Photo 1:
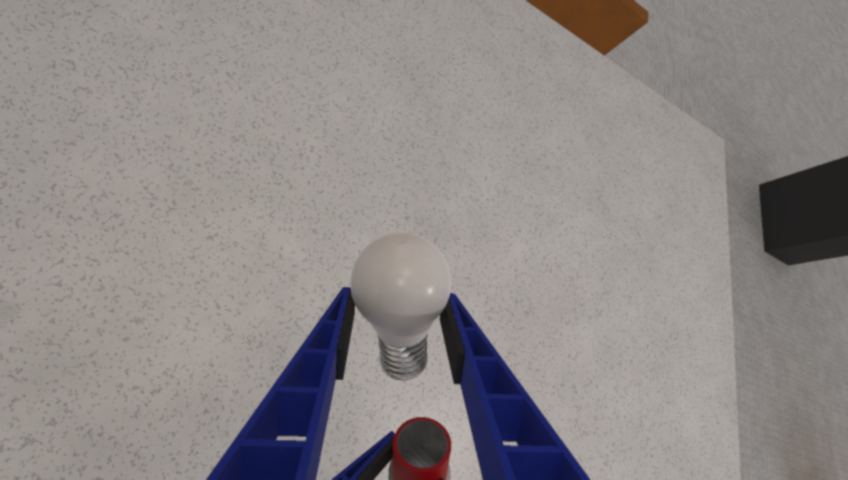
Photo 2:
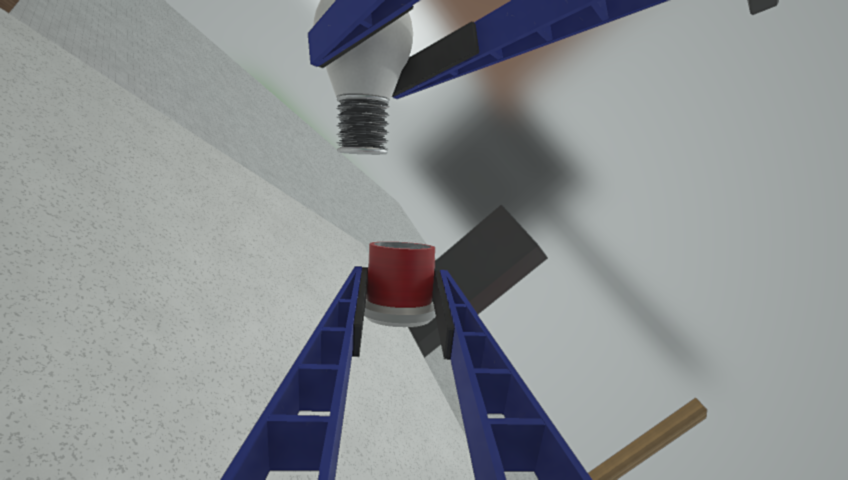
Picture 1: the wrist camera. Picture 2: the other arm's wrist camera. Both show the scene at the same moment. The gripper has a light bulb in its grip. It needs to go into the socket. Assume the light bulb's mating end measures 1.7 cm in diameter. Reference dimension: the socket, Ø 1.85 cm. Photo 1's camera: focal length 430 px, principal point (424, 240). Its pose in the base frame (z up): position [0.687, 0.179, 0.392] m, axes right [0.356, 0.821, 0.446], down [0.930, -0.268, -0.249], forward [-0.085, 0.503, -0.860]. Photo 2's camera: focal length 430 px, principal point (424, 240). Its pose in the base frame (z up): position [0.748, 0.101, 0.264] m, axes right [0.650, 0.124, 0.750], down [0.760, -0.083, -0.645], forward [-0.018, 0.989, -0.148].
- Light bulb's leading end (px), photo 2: (362, 153)

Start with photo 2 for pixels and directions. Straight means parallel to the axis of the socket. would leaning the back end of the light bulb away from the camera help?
yes

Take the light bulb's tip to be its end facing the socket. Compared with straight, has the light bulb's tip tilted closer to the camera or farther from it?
Farther from the camera.
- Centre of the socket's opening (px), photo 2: (402, 245)
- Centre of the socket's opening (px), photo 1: (422, 442)
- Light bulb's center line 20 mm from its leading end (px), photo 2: (363, 88)
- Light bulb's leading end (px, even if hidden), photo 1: (403, 362)
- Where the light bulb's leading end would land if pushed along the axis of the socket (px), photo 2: (358, 241)

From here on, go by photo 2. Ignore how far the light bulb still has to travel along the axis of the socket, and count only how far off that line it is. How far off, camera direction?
3 mm too far from the camera.
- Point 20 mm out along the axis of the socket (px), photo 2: (406, 182)
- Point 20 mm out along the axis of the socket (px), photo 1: (425, 408)
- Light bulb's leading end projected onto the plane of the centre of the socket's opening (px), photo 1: (401, 412)
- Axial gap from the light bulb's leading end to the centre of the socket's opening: 29 mm

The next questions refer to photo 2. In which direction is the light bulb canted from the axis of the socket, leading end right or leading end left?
Right

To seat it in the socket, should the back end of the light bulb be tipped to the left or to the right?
right
